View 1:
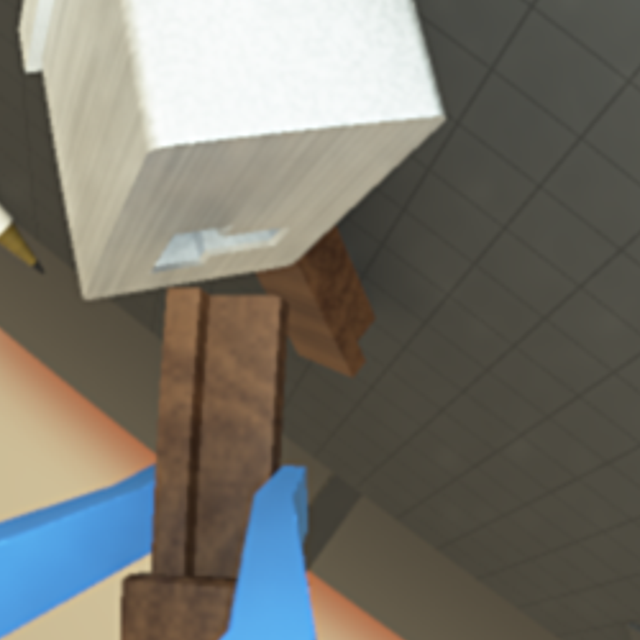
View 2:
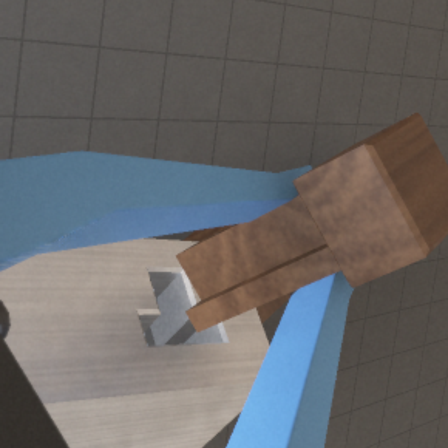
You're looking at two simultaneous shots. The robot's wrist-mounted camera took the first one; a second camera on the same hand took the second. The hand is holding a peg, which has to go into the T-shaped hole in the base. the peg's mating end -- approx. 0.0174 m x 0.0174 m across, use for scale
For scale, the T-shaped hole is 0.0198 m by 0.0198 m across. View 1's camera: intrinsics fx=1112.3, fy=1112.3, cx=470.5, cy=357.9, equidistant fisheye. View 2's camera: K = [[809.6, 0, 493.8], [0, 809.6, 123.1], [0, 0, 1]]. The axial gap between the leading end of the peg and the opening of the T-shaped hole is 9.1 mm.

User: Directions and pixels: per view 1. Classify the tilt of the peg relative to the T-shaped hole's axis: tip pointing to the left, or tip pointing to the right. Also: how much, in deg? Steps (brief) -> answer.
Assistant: Tip at (234, 299)
50 mm back along its center line: (218, 605)
If it were straight, that would be at (308, 596)
The difference has a component of 89.2 px to the left
At about 6.15 px/mm, that's 89.2 / 6.15 = 14.5 mm
Its rear end leans asin(14.5 / 50) = 17° that way, so its tip points to the right
=> 17° right
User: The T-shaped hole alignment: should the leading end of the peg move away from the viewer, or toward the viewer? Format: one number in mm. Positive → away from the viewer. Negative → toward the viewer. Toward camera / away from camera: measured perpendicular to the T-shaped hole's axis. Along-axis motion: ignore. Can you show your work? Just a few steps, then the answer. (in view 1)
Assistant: View 1: tip at (234, 299), T-shaped hole at (223, 245)
View 2: tip at (203, 282), T-shaped hole at (177, 304)
Let g be the gap along the axis, d the offset away from view 1's camera, and s the offset to the right in view 1
s ≈ -0.3 mm
In view 1 it looks 9.1 mm out along the axis: 0.97 g + 0.24 d = 9.1
In view 2 it looks 7.2 mm out along the axis: 0.72 g + 0.64 d + 0.26 s = 7.2
Solving: g = 9.1 mm, d = 1.1 mm
=> -1.1
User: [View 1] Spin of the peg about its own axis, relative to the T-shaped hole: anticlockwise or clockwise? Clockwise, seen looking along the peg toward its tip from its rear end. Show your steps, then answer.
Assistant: Across its tip, its midline runs from (184, 299) to (285, 300)
Matched to the T-shaped hole, that would run from (183, 293) to (284, 305)
So it's rolled about 30° anticlockwise
=> anticlockwise
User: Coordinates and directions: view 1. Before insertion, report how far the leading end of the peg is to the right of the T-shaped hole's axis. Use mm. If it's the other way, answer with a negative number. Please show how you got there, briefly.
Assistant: Tip at (234, 299), T-shaped hole at (223, 245)
Gap along the axis ≈ 9.1 mm
Pushed straight in, it lands at (222, 247)
Its miss has a component of 1.7 px to the left
Scale that way ≈ 6.0 px/mm
Offset = 1.7 / 6.0 = 0.3 mm
=> -0.3
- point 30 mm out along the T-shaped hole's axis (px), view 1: (264, 421)
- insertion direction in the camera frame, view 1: [-0.25, -0.96, 0.09]
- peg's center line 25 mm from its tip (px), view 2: (280, 246)
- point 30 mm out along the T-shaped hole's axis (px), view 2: (250, 228)
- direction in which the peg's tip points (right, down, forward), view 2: [-0.82, 0.40, 0.40]
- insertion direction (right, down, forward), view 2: [-0.68, 0.65, 0.35]
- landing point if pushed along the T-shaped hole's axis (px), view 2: (181, 304)
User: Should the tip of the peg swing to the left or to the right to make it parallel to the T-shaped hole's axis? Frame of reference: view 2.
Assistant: right
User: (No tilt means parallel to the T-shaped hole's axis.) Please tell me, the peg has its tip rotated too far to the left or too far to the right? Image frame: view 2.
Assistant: Too far to the left.
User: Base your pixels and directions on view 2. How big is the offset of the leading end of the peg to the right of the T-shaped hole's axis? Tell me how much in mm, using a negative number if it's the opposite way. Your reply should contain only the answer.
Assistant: 0.7
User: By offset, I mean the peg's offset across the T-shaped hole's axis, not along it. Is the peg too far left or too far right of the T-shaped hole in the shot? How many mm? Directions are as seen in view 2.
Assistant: Right, 0.7 mm
